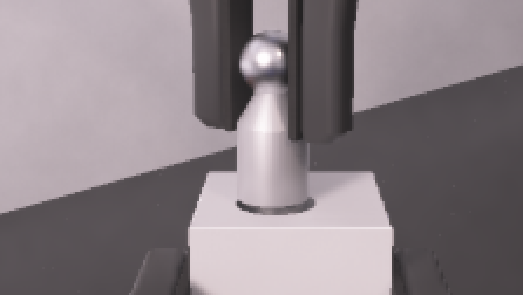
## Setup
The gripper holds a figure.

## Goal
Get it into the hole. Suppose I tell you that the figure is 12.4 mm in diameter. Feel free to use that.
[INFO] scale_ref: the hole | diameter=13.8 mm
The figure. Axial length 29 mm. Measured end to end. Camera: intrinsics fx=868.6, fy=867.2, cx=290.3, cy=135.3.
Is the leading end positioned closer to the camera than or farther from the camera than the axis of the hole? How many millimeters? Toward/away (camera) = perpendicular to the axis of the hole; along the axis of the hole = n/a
farther, 1.7 mm
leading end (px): (273, 199)
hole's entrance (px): (275, 202)
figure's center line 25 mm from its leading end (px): (272, 56)
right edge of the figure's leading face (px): (305, 198)
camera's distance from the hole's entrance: 15.0 cm
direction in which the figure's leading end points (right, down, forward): [0.00, 0.97, 0.22]

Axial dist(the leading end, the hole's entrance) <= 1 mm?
yes
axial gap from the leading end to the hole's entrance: 0.2 mm
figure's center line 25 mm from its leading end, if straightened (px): (272, 56)
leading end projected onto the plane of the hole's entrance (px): (273, 199)
